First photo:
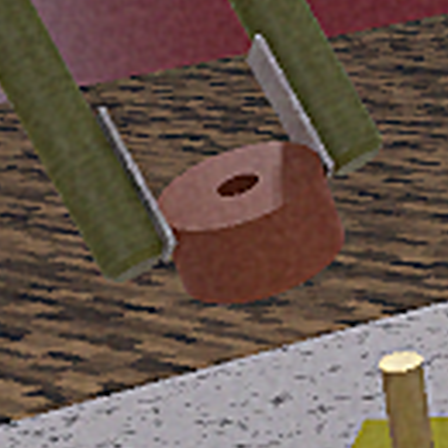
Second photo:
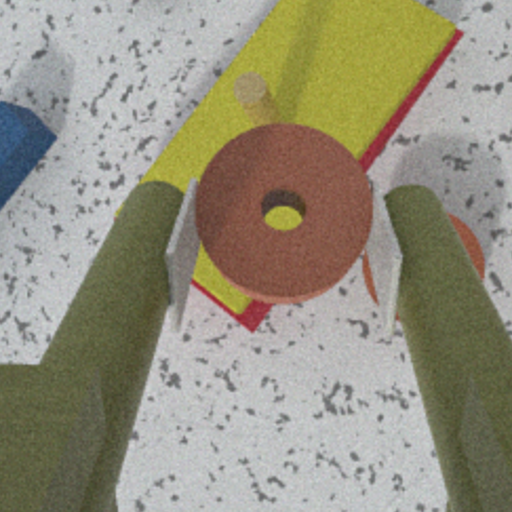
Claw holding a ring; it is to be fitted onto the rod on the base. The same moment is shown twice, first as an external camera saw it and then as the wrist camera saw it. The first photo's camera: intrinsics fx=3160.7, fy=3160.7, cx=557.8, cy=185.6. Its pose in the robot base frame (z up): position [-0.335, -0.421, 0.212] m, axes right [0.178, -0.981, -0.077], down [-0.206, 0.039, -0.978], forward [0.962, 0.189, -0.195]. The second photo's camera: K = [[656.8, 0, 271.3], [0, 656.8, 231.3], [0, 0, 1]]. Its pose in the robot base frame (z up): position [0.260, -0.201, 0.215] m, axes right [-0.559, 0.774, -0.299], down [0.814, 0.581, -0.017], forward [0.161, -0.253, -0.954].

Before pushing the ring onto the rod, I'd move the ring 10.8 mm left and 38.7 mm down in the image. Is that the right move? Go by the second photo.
Not yet. That move goes the wrong way. Tilt the ring's tail end 10° left, pivoting on its leading end. Move the ring 10.8 mm left and 38.7 mm up in the image. Then guide it straight on.
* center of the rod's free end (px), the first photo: [400, 361]
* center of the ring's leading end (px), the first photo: [263, 258]
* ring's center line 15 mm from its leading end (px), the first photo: [242, 196]
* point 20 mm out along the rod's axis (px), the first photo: [387, 270]
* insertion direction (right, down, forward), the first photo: [0.11, 0.92, 0.38]
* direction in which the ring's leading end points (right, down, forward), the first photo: [0.26, 0.85, 0.45]
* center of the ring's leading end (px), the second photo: [283, 225]
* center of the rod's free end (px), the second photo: [249, 87]
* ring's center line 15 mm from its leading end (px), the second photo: [283, 211]
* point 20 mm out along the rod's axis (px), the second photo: [230, 53]
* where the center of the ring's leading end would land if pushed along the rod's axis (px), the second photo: [292, 235]
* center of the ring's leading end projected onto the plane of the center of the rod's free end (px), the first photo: [272, 315]

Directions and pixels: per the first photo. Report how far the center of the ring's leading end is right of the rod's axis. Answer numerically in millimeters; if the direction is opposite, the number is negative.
-24.3

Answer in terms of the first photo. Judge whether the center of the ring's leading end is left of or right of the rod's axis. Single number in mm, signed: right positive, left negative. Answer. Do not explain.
-24.3

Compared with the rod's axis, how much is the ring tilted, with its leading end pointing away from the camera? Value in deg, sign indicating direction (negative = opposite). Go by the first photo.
4

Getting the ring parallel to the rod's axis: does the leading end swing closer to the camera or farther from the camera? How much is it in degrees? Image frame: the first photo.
closer, 4°
